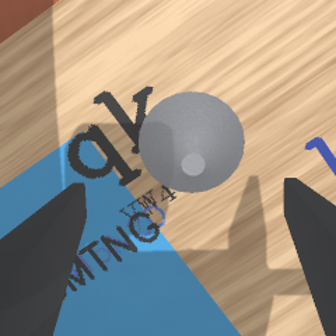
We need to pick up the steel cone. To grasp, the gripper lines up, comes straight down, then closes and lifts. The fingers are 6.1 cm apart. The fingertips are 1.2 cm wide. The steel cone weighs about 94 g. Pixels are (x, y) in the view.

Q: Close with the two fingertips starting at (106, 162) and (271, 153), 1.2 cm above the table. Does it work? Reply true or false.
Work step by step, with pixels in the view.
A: Way in: clear.
The fingers overlap it by 0.9 cm from their tips.
They meet a corner or a slope.
That's too steep for friction to hold.
Answer: false
